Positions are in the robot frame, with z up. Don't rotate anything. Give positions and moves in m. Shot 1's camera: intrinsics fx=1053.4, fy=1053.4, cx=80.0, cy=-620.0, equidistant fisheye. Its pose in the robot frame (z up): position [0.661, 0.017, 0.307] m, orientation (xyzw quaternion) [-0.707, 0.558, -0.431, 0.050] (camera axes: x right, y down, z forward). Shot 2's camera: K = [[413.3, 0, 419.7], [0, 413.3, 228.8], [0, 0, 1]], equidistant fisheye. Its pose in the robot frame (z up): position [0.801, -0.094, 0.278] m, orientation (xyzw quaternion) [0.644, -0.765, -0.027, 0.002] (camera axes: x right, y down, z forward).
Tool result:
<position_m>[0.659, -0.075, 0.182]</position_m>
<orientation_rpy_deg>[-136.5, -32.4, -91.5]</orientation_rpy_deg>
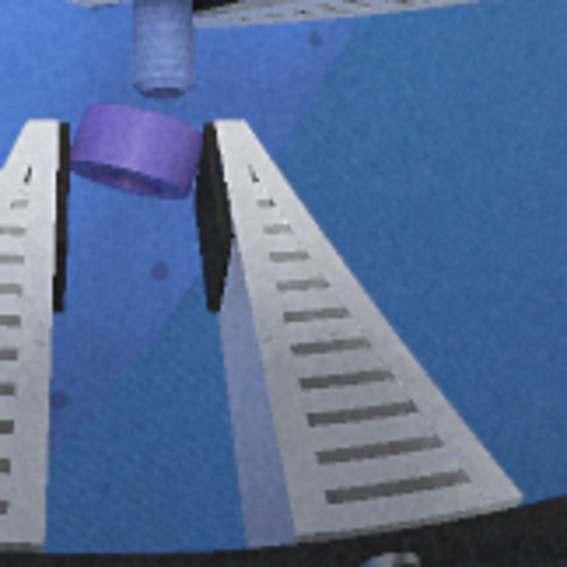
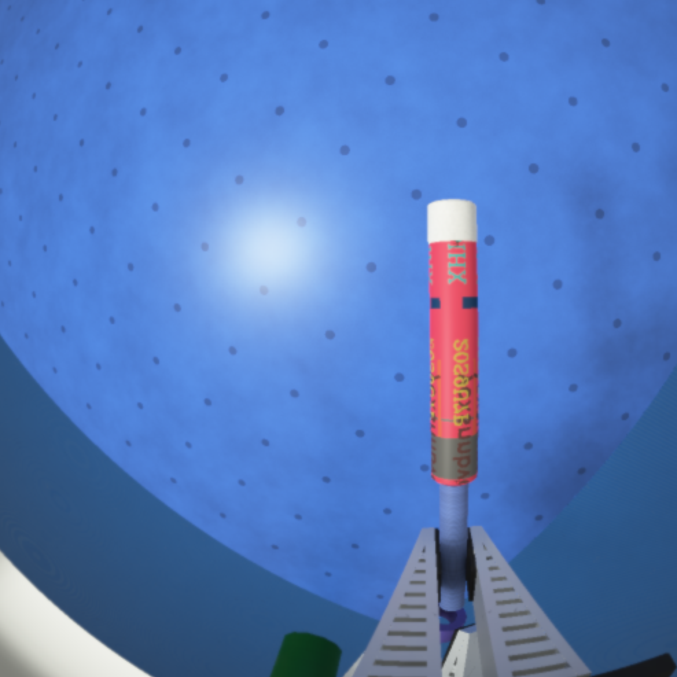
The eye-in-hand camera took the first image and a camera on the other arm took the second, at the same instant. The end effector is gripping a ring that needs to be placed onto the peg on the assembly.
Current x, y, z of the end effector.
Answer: [0.659, -0.075, 0.182]
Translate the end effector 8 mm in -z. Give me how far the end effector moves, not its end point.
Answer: [0.000, 0.000, -0.008]
